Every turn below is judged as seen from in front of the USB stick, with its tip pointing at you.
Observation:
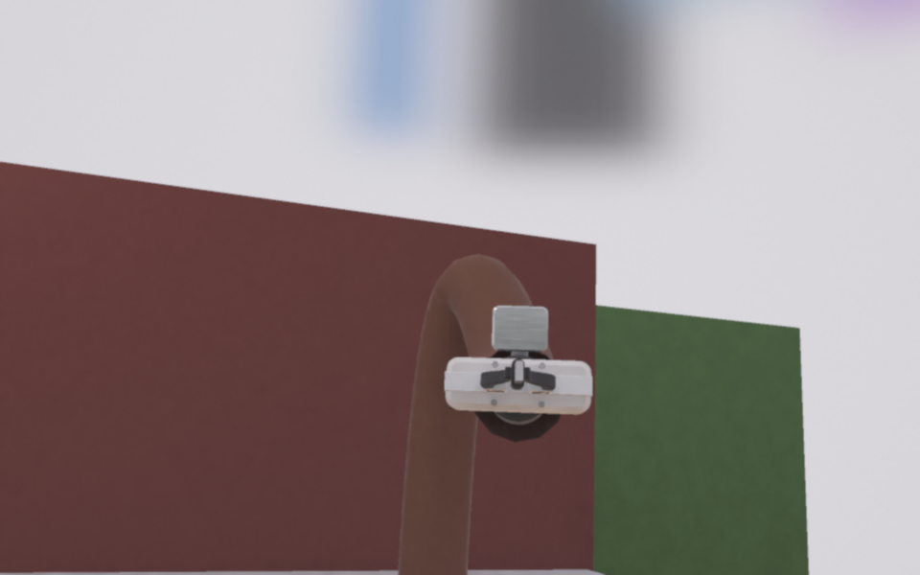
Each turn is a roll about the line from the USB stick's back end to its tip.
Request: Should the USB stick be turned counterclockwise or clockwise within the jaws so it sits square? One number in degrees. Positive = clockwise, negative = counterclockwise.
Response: 0
